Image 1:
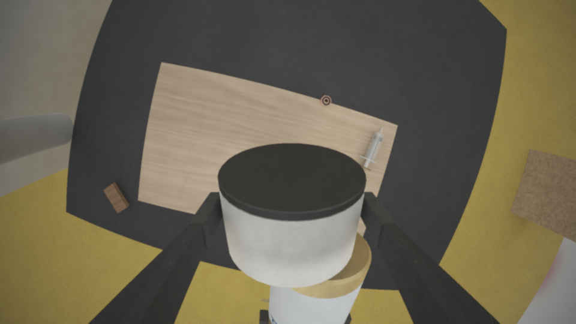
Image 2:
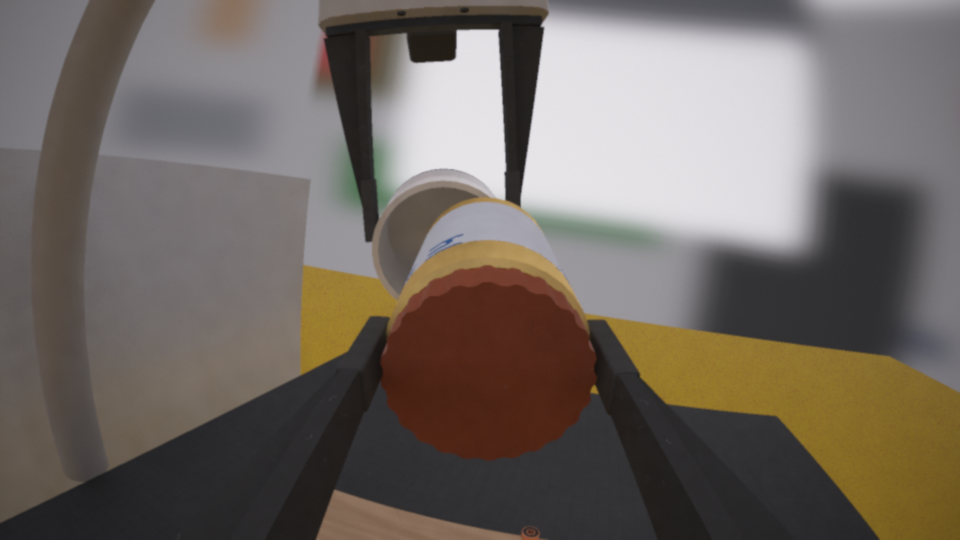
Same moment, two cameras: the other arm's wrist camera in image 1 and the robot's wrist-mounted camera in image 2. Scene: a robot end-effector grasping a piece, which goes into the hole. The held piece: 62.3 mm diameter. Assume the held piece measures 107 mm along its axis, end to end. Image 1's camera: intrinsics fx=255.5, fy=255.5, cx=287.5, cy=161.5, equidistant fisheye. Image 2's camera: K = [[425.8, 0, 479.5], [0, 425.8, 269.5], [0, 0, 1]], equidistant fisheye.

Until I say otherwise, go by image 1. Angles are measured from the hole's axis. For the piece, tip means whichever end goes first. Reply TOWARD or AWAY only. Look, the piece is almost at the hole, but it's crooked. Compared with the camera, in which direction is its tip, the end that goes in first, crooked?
AWAY

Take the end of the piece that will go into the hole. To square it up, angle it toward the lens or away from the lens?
Toward the lens

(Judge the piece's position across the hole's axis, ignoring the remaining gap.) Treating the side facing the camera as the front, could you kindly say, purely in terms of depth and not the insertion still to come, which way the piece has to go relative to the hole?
Toward the front

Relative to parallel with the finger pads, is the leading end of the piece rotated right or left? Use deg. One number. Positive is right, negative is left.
-1

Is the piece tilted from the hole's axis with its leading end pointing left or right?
right

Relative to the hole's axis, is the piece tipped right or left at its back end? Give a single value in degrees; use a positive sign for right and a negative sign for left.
-5

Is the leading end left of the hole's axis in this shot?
no

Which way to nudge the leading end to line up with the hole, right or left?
left
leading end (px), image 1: (324, 245)
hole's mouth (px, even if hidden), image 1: (290, 238)
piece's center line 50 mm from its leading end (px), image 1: (312, 293)
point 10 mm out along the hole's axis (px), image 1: (290, 250)
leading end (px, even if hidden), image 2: (485, 258)
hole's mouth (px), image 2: (443, 252)
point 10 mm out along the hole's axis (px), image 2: (443, 259)
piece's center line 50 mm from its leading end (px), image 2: (486, 298)
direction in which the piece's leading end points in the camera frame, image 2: [0.00, -0.34, 0.94]
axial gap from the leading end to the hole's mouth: 7.7 mm
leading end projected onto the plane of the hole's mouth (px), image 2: (483, 253)
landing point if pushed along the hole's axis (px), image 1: (325, 236)

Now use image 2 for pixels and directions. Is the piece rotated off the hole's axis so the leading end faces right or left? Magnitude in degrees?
right, 5 deg
